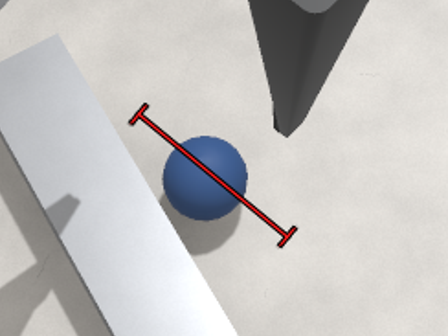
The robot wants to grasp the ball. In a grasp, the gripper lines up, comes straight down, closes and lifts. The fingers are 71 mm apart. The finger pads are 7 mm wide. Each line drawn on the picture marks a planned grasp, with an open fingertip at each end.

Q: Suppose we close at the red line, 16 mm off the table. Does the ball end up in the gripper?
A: Yes.
